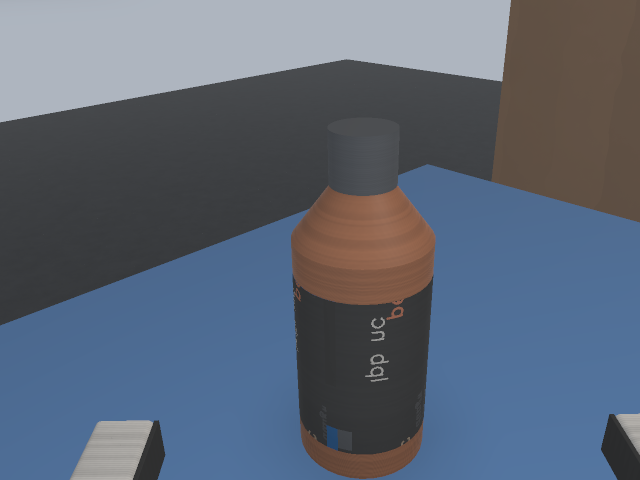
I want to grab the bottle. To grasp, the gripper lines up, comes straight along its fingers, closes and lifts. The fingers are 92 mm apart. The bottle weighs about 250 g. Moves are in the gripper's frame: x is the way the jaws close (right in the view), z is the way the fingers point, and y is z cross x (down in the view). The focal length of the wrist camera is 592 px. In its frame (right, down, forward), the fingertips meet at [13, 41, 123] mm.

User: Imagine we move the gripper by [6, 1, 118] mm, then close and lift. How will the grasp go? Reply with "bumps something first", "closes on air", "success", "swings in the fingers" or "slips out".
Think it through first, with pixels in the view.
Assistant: Open fingertips: [251, 216] and [489, 212]
Their height above the table: 125 mm
Way in: clear.
The fingers overlap it by 7 mm from their tips.
They meet a corner or a slope.
That's too steep for friction to hold.
Answer: slips out

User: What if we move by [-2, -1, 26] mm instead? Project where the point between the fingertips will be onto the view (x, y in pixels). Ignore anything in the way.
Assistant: [364, 354]

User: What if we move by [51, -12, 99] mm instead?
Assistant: [504, 197]

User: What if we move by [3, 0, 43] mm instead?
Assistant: [379, 318]
